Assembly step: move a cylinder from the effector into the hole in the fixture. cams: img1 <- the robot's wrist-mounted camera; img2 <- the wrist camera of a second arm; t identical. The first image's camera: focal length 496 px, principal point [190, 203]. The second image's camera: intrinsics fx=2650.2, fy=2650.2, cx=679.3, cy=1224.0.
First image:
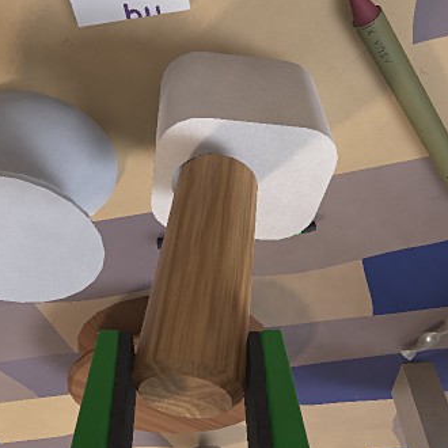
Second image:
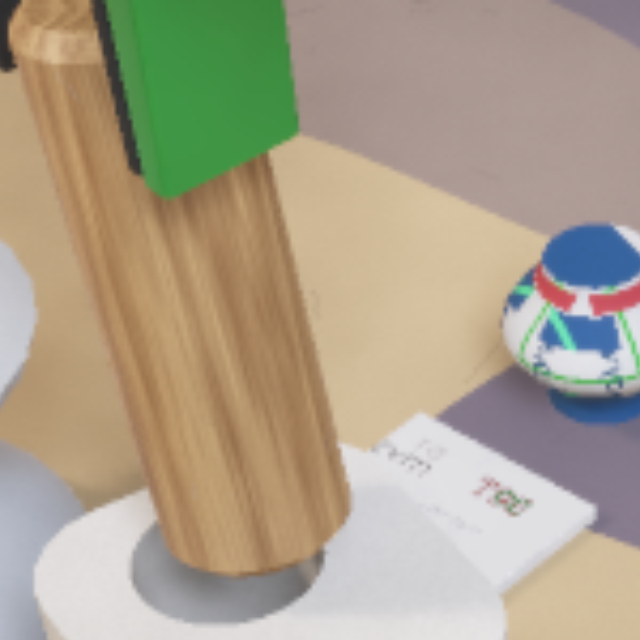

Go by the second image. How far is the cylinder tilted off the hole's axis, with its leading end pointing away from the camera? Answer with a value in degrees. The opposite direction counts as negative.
-7

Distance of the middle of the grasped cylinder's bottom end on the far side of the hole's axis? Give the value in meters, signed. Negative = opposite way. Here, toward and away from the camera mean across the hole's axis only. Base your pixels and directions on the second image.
0.000

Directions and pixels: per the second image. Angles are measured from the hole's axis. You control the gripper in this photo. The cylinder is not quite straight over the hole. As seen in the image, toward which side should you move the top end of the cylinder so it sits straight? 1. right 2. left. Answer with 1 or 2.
1

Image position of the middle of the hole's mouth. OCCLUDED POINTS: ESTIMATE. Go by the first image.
[210, 185]

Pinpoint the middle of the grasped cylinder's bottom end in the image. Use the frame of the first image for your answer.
[218, 180]

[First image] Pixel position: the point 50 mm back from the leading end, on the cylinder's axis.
[192, 347]

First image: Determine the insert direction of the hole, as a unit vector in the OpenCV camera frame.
[0.00, -0.70, 0.71]

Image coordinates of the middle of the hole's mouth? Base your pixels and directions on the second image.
[227, 558]

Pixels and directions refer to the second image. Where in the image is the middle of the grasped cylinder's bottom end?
[261, 530]

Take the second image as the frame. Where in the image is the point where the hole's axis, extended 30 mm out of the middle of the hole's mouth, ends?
[179, 331]

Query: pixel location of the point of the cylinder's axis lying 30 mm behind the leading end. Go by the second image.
[193, 284]

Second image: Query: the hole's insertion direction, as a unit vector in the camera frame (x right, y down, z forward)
[0.02, 0.58, 0.82]

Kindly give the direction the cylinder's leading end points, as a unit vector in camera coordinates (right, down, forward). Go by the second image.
[0.12, 0.66, 0.75]

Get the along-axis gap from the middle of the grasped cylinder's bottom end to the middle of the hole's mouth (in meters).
0.003 m

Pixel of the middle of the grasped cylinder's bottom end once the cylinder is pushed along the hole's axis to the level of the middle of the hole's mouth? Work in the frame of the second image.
[265, 550]

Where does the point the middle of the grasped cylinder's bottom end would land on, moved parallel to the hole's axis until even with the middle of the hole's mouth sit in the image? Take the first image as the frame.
[217, 174]

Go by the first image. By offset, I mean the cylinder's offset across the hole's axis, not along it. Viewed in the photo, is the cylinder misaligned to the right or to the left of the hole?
Right

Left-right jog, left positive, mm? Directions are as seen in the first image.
2 mm
